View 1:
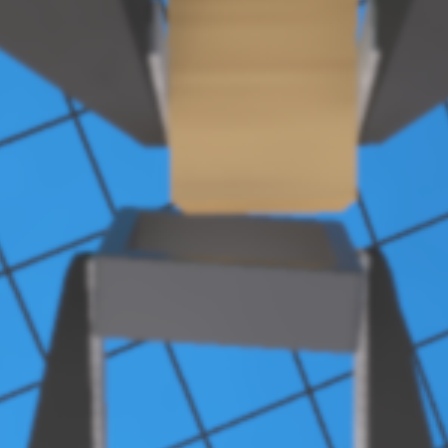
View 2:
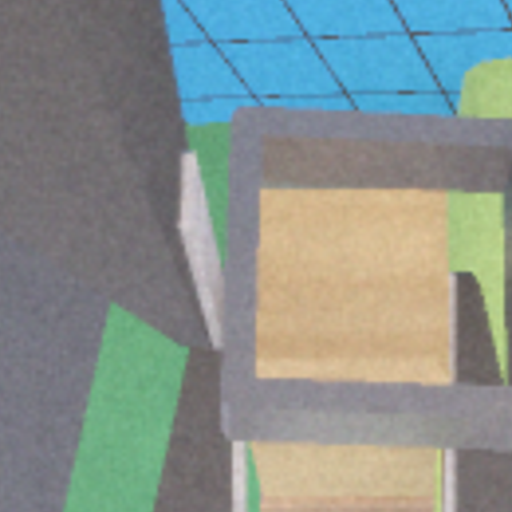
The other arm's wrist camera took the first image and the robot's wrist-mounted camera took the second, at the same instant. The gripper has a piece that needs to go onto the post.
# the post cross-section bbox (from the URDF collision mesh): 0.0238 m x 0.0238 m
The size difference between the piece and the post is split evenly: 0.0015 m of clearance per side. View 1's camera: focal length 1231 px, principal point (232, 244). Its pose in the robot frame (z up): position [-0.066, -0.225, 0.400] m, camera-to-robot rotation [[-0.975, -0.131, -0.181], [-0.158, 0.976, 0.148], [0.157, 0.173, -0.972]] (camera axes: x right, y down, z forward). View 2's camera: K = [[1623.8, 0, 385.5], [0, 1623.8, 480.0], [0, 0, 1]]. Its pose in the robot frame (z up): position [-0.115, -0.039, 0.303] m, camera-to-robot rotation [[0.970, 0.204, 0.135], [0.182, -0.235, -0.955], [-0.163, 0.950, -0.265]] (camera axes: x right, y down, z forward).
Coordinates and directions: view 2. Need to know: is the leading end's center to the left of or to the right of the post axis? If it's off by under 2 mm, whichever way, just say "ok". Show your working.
Leading end at (381, 300), post at (341, 273)
Gap along the axis ≈ 3.6 mm
Pushed straight on, it lands at (381, 311)
Its miss has a component of 39.7 px to the right
Scale that way ≈ 9.09 px/mm
Offset = 39.7 / 9.09 = 4.4 mm
Final answer: Right
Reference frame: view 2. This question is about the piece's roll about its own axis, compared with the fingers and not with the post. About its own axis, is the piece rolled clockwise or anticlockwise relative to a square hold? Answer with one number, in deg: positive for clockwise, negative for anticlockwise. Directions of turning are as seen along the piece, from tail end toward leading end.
0
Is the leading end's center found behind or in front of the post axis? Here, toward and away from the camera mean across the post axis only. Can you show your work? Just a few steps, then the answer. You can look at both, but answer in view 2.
View 2: leading end at (381, 300), post at (341, 273)
View 1: leading end at (231, 235), post at (263, 204)
Let g be the gap along the axis, d the offset away from view 2's camera, and s the offset to the right in view 2
s ≈ 4.4 mm
In view 2 it looks -3.0 mm out along the axis: 0.36 g + 0.93 d - 0.03 s = -3.0
In view 1 it looks 4.1 mm out along the axis: 0.99 g - 0.11 d = 4.1
Solving: g = 3.6 mm, d = -4.5 mm
Final answer: In front
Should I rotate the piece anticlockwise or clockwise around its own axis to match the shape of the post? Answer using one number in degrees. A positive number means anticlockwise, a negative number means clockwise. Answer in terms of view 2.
1
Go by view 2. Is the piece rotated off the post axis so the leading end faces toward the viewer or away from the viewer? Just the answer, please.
Toward
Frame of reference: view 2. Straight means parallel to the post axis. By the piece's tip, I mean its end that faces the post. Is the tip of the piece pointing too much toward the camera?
Yes
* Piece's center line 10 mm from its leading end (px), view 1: (226, 307)
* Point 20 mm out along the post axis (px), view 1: (264, 346)
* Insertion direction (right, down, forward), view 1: [-0.01, -0.99, -0.15]
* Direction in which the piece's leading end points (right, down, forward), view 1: [0.07, -0.98, -0.21]
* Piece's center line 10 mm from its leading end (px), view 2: (390, 260)
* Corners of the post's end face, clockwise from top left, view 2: (251, 189), (430, 188), (433, 359), (249, 359)
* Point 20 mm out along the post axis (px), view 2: (338, 200)
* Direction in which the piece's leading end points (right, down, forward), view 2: [-0.09, 0.30, 0.95]
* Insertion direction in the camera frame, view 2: [-0.01, 0.24, 0.97]
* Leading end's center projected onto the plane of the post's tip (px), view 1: (230, 208)
